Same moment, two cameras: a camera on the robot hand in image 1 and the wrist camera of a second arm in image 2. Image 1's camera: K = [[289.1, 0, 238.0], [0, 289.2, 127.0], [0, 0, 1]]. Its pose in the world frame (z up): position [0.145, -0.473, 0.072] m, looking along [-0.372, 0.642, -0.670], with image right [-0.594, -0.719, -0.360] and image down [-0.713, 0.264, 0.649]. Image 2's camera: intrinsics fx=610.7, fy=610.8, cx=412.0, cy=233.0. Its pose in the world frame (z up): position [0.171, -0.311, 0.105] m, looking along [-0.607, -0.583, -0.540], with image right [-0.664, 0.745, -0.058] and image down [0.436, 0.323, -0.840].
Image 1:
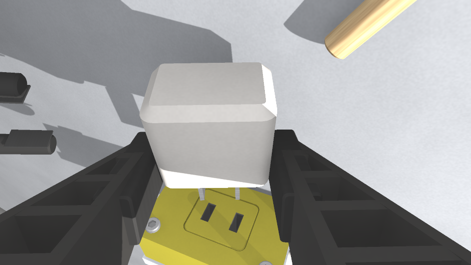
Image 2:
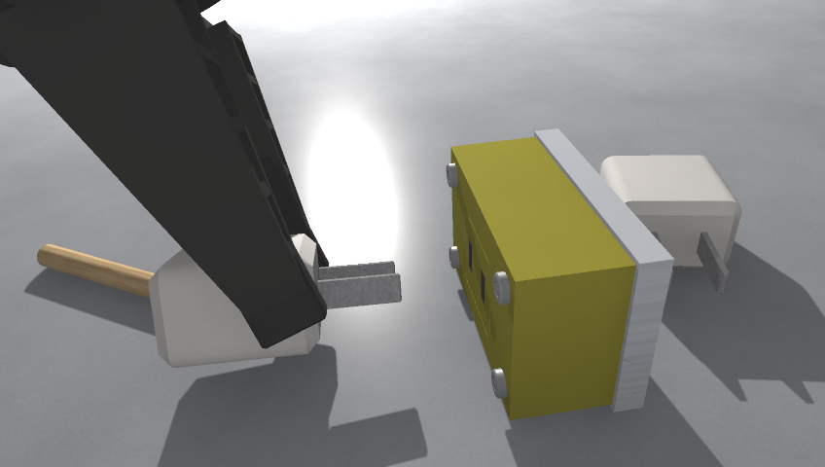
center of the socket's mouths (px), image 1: (222, 217)
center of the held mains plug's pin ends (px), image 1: (220, 192)
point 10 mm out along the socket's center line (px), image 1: (221, 204)
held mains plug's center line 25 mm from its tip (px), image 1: (216, 150)
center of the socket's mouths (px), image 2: (476, 271)
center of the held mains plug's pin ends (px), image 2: (397, 280)
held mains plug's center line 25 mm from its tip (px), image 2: (289, 290)
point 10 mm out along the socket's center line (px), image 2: (434, 276)
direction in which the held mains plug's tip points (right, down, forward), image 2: [0.99, -0.08, 0.11]
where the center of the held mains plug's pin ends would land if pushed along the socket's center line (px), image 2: (476, 269)
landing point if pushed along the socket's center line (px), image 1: (221, 217)
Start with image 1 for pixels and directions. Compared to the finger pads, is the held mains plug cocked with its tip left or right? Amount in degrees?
0.0°
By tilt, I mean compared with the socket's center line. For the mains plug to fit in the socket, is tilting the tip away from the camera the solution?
No
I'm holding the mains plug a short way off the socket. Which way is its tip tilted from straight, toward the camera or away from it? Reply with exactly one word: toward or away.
away
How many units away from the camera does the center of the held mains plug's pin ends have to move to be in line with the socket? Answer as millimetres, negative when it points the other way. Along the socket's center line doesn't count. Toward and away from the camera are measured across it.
0.4
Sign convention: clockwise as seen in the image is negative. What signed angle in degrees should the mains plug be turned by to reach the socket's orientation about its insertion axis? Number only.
-22.1
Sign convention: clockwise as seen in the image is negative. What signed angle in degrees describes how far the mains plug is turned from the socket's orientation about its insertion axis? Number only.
22.1
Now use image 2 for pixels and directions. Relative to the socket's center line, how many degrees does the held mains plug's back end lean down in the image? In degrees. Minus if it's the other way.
-2.2
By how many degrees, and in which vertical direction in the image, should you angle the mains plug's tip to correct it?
2.2° up
